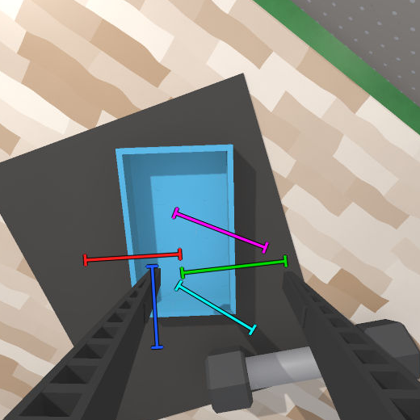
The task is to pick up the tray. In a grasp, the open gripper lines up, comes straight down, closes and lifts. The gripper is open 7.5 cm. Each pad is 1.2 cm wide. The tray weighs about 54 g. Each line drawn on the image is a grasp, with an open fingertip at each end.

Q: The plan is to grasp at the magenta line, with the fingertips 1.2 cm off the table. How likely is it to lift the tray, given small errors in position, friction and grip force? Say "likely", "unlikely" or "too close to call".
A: likely
